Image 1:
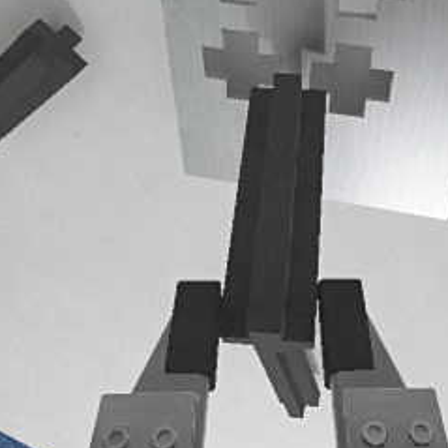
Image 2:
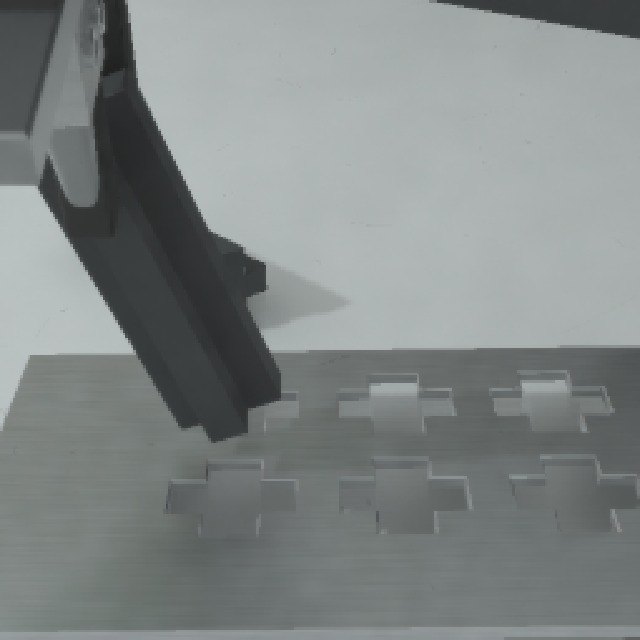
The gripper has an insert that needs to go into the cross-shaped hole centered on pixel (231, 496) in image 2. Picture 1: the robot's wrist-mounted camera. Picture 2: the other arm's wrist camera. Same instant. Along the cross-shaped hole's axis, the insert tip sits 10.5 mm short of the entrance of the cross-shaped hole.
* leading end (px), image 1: (289, 95)
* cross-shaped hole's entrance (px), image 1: (349, 81)
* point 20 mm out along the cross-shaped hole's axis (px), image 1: (339, 123)
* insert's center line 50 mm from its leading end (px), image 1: (273, 273)
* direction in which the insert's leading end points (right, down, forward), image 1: [0.07, -0.84, 0.53]
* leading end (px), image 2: (232, 404)
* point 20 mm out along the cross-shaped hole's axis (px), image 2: (225, 403)
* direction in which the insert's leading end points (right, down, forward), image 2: [0.35, 0.66, 0.66]
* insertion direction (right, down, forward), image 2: [0.02, 0.80, 0.60]
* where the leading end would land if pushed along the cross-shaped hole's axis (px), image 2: (235, 450)
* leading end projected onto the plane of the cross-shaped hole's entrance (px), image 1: (297, 75)
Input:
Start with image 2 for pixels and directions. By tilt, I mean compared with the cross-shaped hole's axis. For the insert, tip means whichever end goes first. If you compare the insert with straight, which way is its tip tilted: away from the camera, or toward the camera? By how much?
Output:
Away from the camera, 7 degrees
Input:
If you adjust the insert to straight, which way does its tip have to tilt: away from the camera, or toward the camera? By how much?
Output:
Toward the camera, 7 degrees
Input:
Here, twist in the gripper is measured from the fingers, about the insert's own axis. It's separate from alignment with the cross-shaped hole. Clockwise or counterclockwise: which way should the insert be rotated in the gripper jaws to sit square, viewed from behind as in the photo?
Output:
Clockwise
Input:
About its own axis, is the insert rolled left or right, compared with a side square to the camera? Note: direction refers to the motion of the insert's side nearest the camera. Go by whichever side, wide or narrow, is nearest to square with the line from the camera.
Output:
left
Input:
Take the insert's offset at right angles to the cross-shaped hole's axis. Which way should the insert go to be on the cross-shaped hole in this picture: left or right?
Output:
left
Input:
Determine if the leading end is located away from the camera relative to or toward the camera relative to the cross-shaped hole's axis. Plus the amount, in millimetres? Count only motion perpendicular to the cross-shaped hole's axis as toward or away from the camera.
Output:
away, 15.2 mm
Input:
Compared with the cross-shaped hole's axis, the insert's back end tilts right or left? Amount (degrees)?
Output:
left, 20°
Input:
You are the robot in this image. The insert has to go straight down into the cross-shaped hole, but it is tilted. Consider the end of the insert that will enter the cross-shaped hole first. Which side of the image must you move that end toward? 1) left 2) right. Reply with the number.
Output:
1
